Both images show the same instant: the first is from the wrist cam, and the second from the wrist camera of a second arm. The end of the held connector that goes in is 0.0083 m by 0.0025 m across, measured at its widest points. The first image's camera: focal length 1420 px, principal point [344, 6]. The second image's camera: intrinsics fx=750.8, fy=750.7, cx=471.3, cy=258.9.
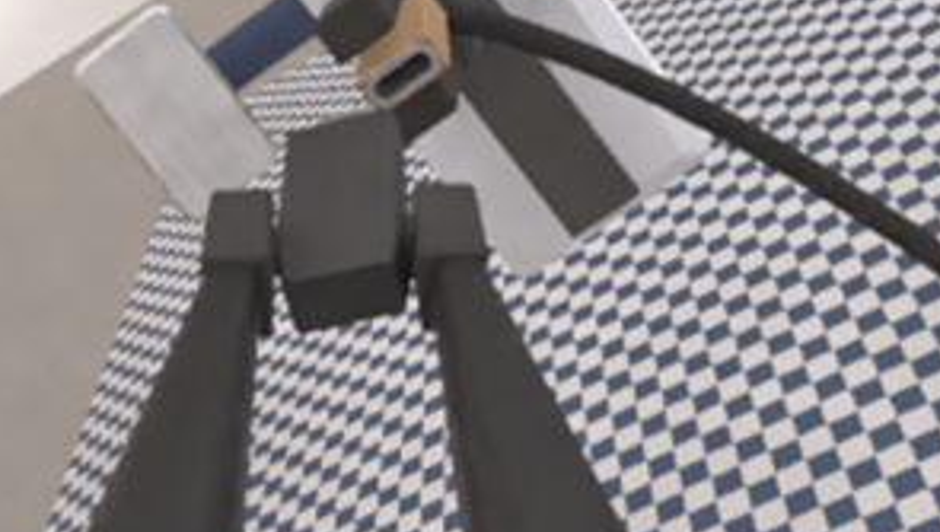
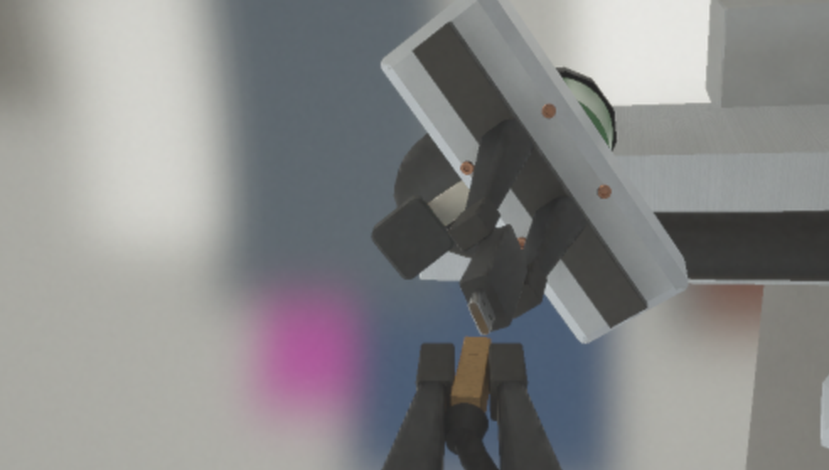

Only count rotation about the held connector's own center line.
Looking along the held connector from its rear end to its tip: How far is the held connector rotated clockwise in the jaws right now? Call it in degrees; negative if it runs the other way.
-13.3
